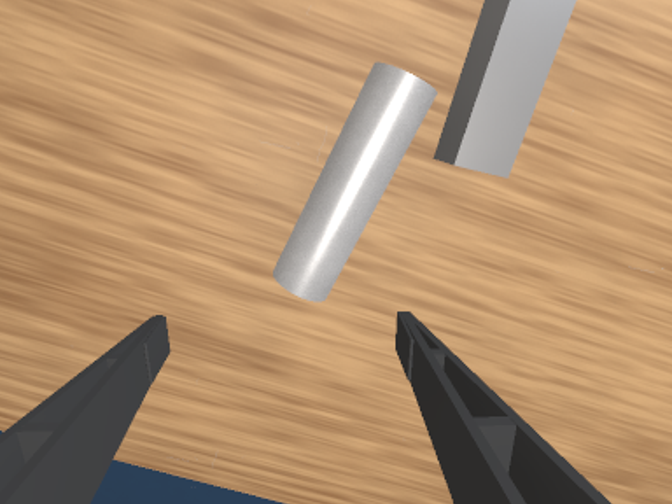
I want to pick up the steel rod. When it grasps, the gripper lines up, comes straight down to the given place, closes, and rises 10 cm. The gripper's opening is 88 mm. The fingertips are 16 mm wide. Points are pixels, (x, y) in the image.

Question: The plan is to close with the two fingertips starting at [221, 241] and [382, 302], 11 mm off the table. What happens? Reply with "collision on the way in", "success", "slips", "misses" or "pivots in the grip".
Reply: pivots in the grip
